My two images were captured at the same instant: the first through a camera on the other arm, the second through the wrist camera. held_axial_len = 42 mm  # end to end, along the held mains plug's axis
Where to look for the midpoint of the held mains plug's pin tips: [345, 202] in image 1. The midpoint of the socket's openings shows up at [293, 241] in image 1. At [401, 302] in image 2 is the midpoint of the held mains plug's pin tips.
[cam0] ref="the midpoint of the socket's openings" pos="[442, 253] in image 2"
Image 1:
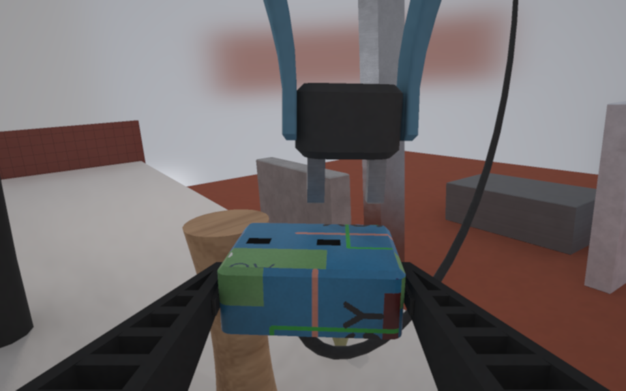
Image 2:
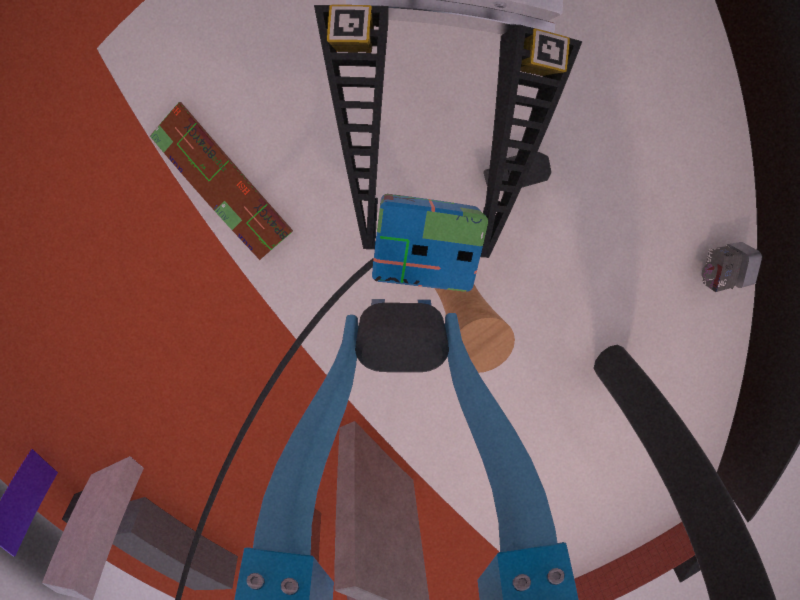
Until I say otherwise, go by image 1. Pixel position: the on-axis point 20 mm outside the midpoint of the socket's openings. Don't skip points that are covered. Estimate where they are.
[292, 179]
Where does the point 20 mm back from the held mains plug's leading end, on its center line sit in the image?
[347, 148]
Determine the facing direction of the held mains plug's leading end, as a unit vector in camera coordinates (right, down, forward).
[-0.02, 0.97, 0.24]
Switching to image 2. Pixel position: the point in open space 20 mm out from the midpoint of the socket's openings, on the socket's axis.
[448, 269]
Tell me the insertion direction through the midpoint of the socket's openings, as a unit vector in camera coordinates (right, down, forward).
[-0.02, -0.47, 0.88]
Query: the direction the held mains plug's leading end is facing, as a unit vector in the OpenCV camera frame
[0.00, -0.48, 0.88]
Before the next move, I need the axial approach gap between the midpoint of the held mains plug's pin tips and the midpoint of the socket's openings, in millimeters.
5.8 mm
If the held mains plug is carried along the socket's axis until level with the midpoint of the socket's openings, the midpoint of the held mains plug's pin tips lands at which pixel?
[400, 297]
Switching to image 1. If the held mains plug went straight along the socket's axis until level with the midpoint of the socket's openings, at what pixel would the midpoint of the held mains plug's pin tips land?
[344, 217]
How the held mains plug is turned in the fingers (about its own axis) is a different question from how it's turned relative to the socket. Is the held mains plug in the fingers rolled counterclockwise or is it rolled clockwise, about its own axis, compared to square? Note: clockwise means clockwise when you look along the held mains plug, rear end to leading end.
clockwise
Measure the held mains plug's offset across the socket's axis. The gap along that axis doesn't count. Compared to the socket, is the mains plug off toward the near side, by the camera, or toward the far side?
Toward the far side, 24.9 mm.
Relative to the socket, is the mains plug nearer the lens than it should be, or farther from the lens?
Farther
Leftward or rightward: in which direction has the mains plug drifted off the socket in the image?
Rightward
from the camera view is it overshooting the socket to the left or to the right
to the right
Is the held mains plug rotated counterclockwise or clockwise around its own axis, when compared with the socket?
counterclockwise
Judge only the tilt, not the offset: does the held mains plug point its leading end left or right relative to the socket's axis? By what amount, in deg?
left, 1 deg
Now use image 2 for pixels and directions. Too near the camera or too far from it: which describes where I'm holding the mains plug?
Too far from it.
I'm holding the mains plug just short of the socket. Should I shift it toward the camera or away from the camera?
I should shift it toward the camera.
